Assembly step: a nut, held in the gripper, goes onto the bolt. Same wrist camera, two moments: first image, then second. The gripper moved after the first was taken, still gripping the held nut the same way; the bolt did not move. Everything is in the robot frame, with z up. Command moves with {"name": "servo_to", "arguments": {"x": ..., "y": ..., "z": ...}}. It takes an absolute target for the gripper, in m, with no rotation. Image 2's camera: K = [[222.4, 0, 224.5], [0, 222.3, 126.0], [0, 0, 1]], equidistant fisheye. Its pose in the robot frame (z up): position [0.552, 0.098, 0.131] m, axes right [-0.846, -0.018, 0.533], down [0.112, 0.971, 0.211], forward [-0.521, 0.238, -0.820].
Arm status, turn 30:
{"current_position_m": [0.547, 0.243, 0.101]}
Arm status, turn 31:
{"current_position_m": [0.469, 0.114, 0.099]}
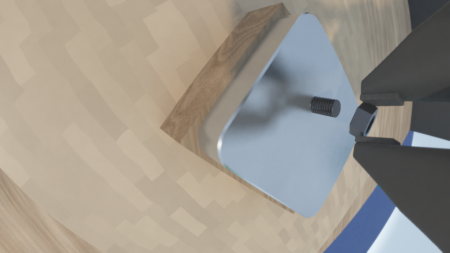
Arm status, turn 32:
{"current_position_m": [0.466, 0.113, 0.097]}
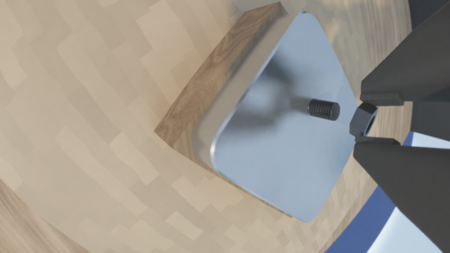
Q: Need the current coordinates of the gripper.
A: [0.466, 0.113, 0.097]
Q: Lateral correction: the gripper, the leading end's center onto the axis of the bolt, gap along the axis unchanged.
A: {"name": "servo_to", "arguments": {"x": 0.471, "y": 0.112, "z": 0.097}}
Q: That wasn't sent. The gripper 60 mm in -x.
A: {"name": "servo_to", "arguments": {"x": 0.406, "y": 0.113, "z": 0.097}}
